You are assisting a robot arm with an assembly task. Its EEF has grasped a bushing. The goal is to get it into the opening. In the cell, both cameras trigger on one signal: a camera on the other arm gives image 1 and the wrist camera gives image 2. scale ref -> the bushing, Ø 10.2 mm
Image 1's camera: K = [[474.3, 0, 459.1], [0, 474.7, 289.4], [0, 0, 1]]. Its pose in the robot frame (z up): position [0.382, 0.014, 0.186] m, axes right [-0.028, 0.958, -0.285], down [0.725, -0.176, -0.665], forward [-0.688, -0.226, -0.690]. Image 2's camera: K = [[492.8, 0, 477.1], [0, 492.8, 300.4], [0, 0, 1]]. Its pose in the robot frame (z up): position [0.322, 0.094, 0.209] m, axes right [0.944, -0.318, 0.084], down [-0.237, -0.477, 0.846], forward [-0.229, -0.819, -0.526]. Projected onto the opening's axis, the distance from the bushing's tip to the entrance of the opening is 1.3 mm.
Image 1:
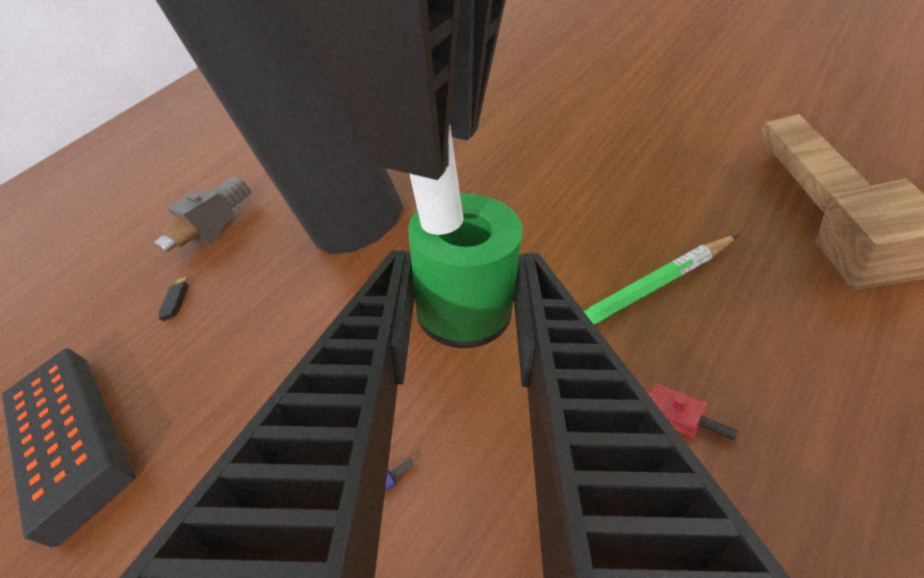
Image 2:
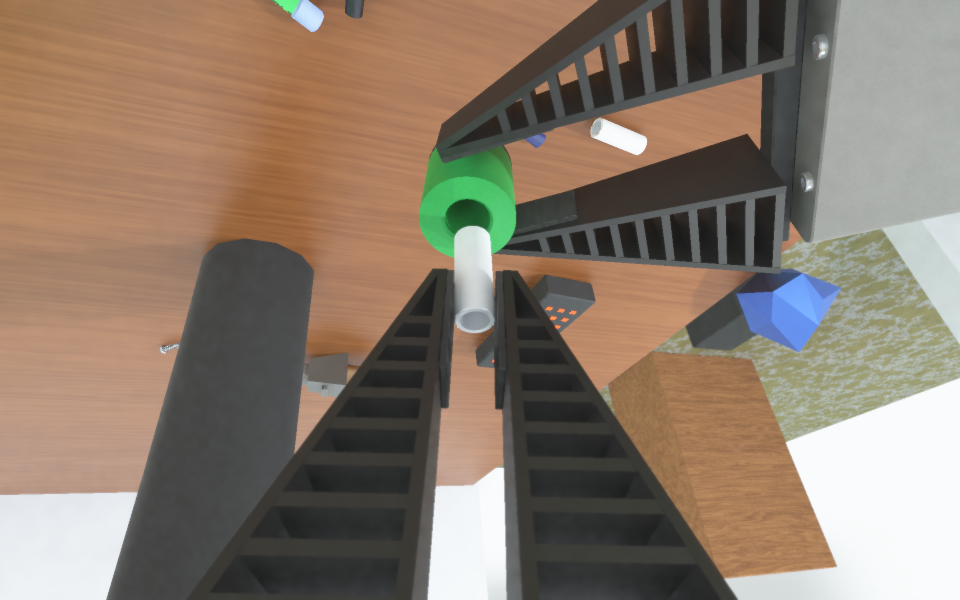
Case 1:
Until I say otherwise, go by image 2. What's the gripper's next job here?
Tilt the bushing's back end 3° to the left and 7° toward the viewer, pivoting on its tip. Shift the bushing 1.6 mm to the left and 5.4 mm toward the viewer. Then slide it straight in.

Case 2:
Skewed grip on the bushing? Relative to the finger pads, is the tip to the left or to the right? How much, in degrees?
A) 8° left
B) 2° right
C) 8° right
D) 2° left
D
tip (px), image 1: (442, 220)
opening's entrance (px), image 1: (465, 226)
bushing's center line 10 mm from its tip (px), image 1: (435, 185)
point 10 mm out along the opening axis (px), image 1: (466, 191)
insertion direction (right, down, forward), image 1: [-0.01, 0.69, 0.73]
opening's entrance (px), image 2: (467, 220)
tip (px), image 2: (472, 239)
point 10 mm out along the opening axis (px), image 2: (466, 241)
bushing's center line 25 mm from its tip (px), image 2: (474, 306)
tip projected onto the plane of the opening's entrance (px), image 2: (472, 237)
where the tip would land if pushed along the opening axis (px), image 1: (442, 224)

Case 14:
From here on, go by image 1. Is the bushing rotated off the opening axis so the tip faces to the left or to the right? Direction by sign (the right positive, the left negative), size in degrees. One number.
7
